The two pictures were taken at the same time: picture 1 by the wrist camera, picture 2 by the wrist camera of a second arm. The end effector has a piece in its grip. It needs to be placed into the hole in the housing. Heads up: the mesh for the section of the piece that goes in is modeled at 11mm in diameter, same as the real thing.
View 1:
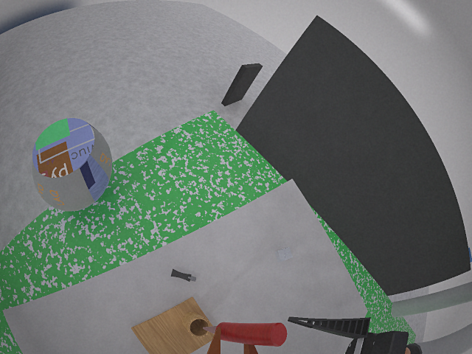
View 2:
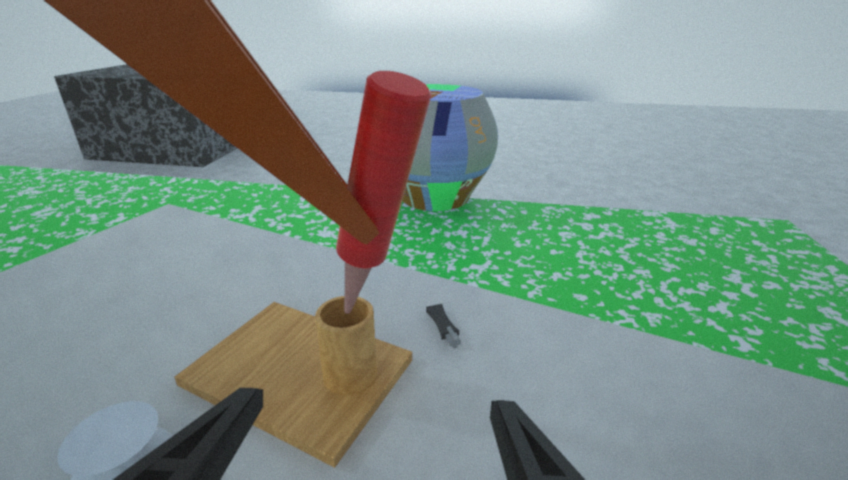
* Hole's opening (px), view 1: (199, 327)
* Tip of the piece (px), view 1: (203, 328)
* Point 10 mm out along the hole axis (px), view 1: (202, 330)
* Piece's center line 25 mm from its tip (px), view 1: (219, 330)
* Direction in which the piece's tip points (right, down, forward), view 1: [-0.65, 0.50, 0.57]
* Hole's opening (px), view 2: (344, 312)
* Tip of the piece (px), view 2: (347, 311)
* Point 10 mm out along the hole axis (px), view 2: (342, 290)
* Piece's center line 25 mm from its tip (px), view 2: (358, 262)
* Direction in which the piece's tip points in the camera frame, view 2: [-0.25, 0.76, 0.60]
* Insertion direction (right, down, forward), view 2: [-0.01, 0.88, 0.47]
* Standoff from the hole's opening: 2.8 mm
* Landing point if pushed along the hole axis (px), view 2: (348, 317)
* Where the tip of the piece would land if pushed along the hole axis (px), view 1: (203, 327)
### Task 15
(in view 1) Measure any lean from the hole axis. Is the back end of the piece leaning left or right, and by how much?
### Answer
Right, 16°
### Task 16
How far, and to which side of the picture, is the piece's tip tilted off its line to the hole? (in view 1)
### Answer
16° to the left
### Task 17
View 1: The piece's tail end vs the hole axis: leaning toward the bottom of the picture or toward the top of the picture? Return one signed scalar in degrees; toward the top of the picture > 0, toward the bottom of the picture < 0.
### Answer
+7
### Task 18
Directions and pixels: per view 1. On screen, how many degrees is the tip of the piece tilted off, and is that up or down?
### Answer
7°, down
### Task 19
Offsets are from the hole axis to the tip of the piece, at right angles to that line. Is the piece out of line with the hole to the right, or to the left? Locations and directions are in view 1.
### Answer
right
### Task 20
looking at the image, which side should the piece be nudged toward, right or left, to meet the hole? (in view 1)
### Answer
left
